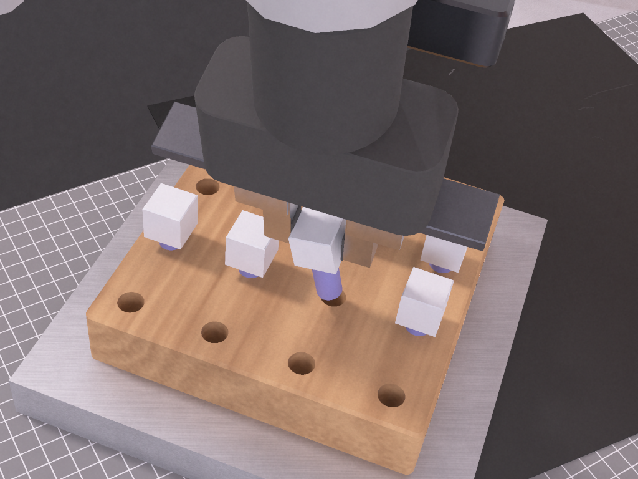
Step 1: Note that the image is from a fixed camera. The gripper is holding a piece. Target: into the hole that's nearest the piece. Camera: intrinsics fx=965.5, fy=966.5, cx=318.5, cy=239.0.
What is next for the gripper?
Tilt the piece's top 12° to the right and 5° away from the viewer, pivoting on its tip. Shift the piece 2 mm to the right and 4 mm away from the viewer. Then push it straight in.
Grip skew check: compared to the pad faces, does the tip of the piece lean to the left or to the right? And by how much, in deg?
right, 11°
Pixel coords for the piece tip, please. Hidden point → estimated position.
(329, 291)
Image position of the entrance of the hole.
(333, 296)
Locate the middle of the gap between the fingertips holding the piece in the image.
(320, 243)
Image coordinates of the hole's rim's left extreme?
(320, 294)
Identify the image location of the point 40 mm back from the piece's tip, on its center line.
(318, 234)
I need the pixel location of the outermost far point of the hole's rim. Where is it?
(334, 286)
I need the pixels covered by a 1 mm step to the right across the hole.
2.2
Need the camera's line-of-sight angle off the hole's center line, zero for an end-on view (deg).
40°
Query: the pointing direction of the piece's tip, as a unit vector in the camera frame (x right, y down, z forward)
[0.12, 0.63, 0.77]
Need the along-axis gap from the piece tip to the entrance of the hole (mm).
8 mm
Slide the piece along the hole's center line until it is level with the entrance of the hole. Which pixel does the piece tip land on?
(328, 303)
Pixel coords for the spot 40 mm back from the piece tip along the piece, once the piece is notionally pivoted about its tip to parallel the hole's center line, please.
(339, 229)
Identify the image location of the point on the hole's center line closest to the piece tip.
(335, 285)
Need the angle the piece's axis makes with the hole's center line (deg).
13°
